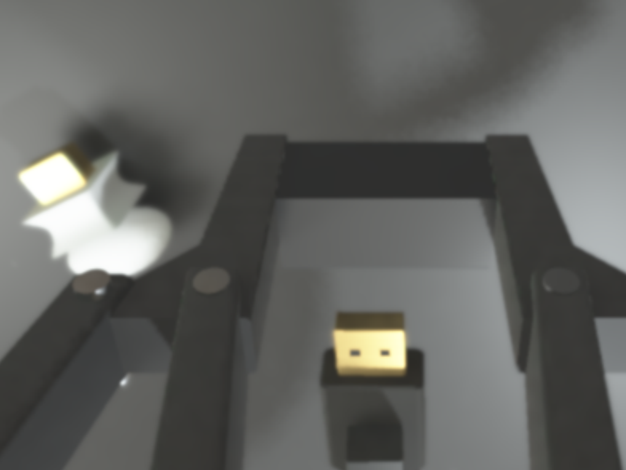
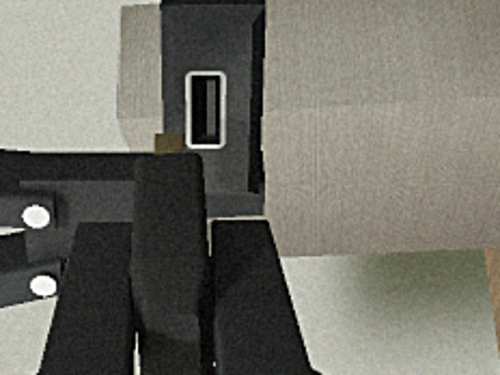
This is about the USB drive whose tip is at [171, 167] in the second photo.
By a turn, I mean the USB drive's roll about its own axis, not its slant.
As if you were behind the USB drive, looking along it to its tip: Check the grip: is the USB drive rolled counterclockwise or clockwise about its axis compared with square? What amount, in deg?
2 deg counterclockwise

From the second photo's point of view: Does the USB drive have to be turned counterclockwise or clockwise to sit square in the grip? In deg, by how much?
2 deg clockwise
